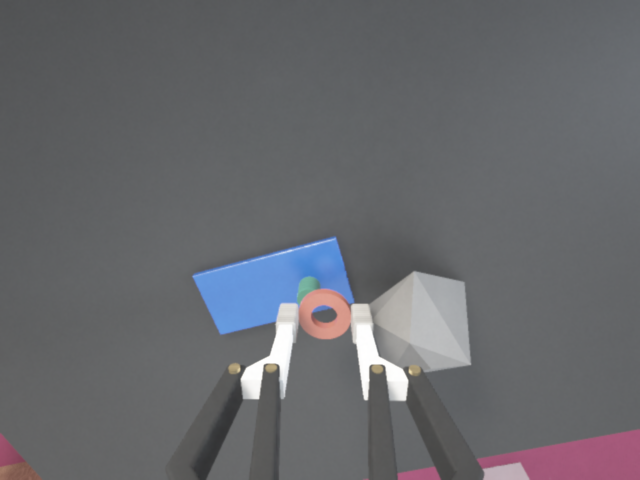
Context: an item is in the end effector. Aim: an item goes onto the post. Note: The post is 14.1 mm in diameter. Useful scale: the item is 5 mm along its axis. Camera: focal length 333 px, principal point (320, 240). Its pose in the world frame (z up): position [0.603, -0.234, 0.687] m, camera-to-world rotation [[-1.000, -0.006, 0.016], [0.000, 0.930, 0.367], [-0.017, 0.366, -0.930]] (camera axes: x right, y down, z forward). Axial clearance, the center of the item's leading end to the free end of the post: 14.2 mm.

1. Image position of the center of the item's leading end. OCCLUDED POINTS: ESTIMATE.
(325, 311)
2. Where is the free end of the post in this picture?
(308, 299)
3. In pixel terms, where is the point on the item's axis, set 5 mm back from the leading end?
(324, 316)
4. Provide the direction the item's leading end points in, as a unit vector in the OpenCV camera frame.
[0.10, -0.34, 0.93]
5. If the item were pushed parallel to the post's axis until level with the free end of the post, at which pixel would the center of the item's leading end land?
(325, 298)
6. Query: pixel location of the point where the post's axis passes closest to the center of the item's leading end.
(307, 313)
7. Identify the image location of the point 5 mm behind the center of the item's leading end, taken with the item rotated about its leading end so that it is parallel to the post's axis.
(325, 317)
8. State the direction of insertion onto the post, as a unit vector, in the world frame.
[0.00, 0.00, -1.00]
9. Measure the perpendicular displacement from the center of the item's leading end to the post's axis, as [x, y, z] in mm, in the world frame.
[10.0, 1.0, 0.0]
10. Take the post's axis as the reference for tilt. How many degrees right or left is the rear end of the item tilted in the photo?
5° left.
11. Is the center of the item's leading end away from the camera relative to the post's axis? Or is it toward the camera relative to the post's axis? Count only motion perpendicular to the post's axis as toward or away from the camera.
Toward
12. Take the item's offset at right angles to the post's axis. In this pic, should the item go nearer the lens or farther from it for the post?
Farther
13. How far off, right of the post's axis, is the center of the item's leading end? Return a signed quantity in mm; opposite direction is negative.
10.0
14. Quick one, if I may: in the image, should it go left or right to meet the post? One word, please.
left
